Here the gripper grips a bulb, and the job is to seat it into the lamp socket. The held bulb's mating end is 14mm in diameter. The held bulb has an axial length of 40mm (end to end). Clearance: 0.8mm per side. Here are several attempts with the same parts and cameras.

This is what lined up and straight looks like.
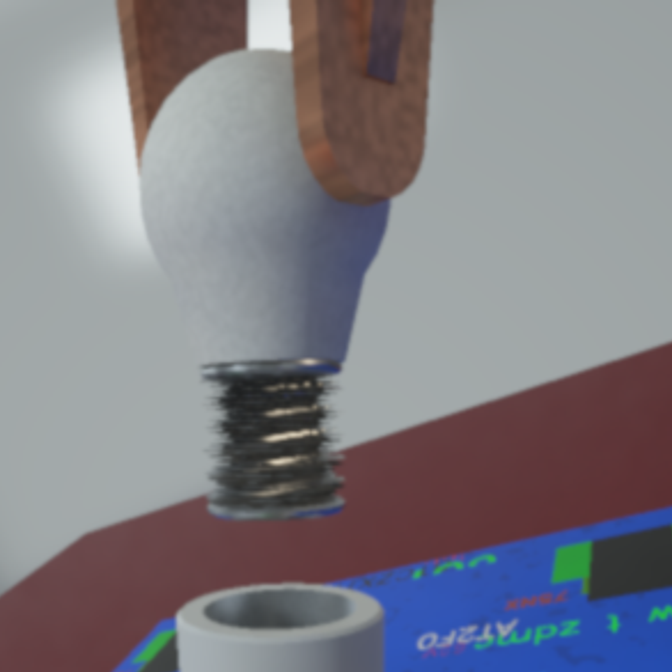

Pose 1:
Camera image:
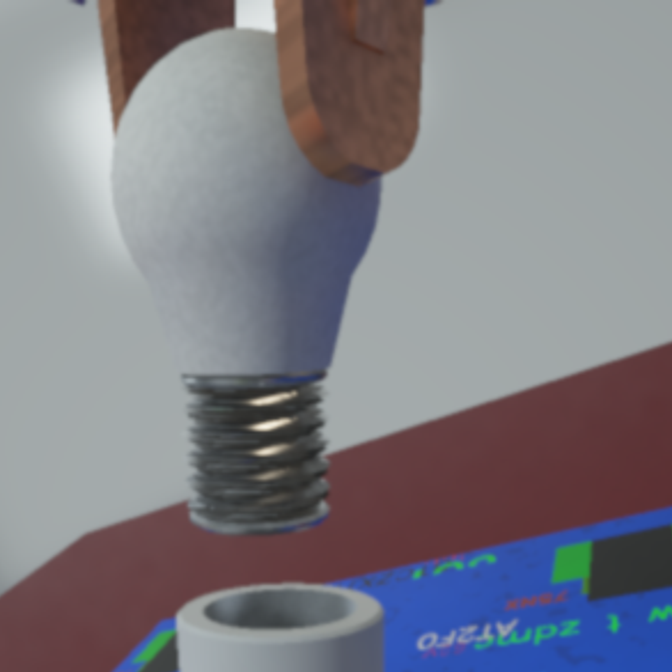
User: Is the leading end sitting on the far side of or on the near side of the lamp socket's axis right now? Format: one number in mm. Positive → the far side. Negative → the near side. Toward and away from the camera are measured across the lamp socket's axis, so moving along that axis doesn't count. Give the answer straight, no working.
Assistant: -1.1
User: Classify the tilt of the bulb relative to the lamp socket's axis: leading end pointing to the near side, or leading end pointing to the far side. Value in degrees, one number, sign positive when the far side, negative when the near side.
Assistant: 6.9
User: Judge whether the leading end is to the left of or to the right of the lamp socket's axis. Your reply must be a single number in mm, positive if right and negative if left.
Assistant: -1.6
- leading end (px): (259, 517)
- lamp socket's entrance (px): (279, 607)

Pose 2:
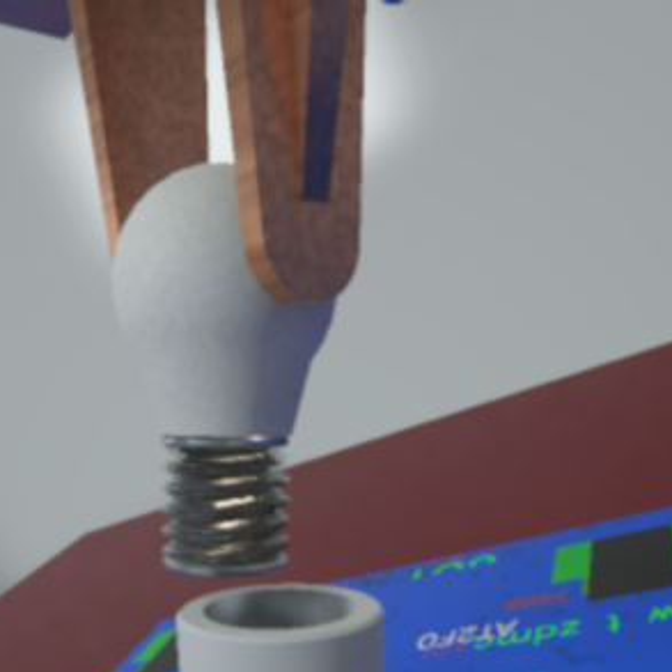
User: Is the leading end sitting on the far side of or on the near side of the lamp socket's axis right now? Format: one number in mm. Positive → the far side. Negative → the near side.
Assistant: 6.7
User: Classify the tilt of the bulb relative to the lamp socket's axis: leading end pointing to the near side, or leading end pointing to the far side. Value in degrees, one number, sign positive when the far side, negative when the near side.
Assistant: -0.3
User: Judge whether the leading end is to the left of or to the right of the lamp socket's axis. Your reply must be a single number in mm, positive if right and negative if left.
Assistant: -5.4
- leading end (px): (225, 564)
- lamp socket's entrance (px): (279, 607)

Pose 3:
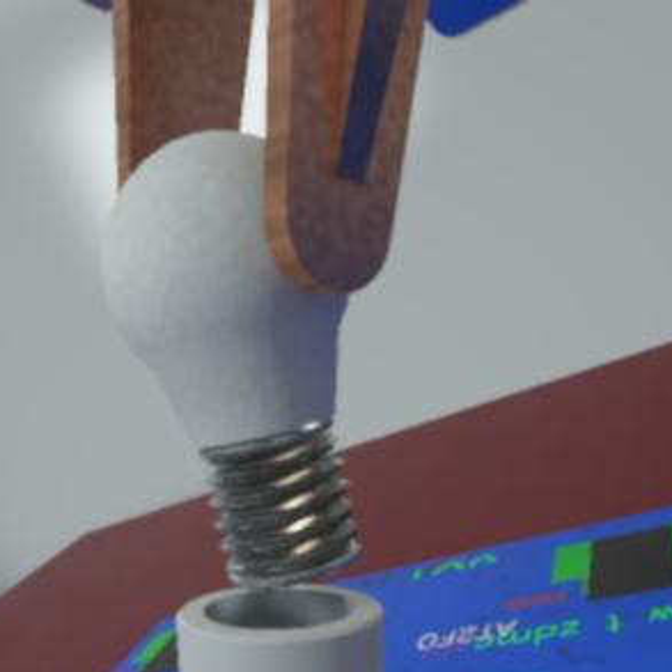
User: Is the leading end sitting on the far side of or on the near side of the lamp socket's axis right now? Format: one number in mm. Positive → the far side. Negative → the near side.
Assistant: 0.9
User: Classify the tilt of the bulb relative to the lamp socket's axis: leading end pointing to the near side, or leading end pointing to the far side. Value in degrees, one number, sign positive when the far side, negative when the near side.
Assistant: 3.1
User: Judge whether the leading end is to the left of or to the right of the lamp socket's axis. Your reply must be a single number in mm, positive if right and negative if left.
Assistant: 1.8
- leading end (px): (295, 566)
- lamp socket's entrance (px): (279, 607)

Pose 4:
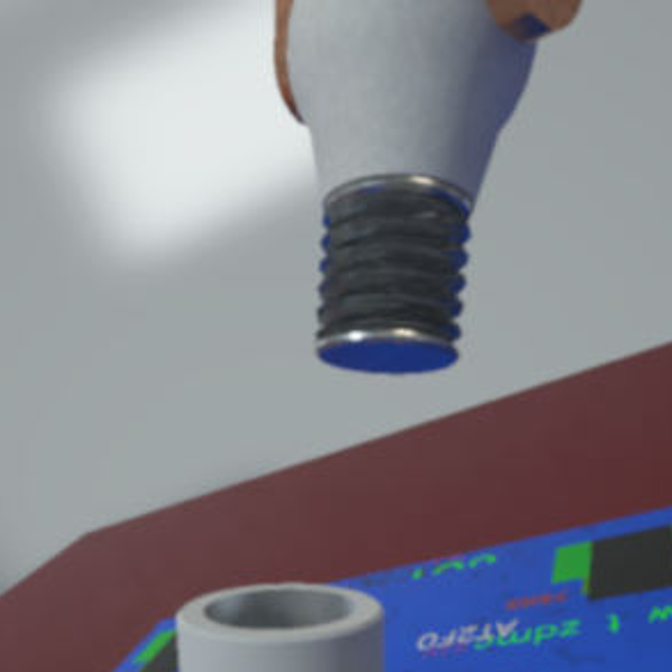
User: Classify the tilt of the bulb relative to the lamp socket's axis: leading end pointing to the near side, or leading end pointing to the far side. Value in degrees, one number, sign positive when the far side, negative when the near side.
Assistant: -9.1
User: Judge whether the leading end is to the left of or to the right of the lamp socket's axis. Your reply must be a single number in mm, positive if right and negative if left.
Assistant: 10.8
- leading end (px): (385, 360)
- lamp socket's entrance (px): (279, 607)

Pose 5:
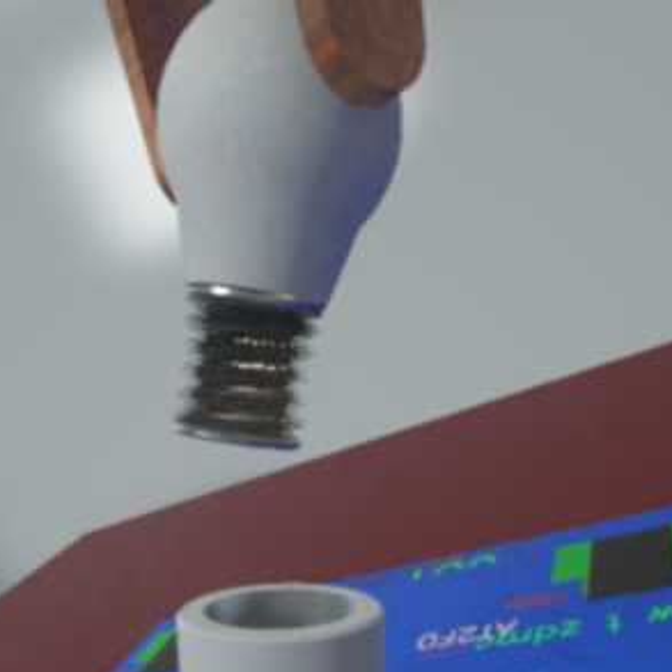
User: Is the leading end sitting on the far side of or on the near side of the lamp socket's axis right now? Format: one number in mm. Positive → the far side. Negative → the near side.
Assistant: 4.2
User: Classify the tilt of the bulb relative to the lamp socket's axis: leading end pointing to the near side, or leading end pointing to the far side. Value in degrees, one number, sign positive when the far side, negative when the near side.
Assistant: 2.8
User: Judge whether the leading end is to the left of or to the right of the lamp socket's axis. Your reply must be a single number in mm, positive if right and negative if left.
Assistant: -3.8
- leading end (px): (236, 439)
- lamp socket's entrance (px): (279, 607)

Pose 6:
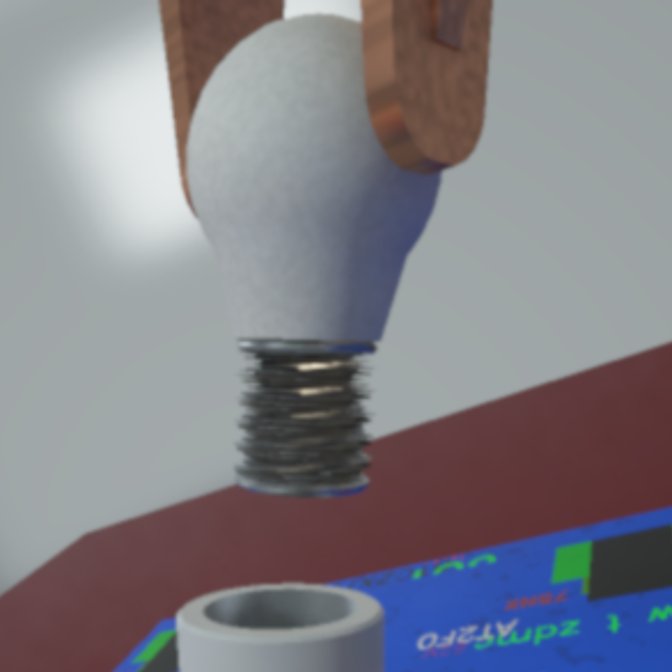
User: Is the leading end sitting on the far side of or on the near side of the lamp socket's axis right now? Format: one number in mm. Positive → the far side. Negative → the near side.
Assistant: 2.2
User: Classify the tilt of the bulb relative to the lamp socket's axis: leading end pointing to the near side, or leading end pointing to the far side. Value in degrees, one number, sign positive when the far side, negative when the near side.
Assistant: 5.1
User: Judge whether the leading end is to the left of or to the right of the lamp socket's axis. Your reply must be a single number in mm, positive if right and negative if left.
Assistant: 2.6
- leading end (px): (301, 484)
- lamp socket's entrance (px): (279, 607)

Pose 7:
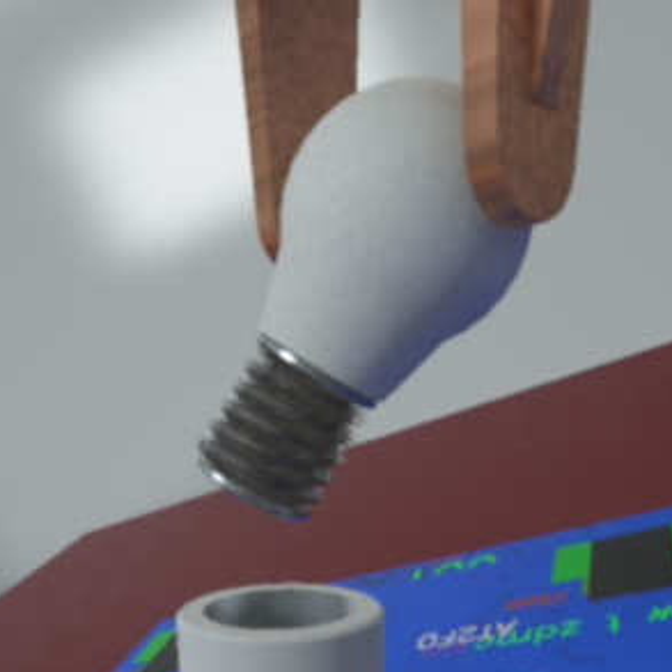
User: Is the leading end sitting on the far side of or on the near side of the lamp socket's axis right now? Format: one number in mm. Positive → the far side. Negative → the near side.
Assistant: 3.7
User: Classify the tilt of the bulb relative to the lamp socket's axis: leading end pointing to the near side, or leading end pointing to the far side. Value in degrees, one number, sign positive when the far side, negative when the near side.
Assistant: 8.9
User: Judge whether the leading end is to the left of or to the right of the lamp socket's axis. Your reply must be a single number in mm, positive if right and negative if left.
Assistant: -2.5
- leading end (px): (250, 487)
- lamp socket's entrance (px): (279, 607)
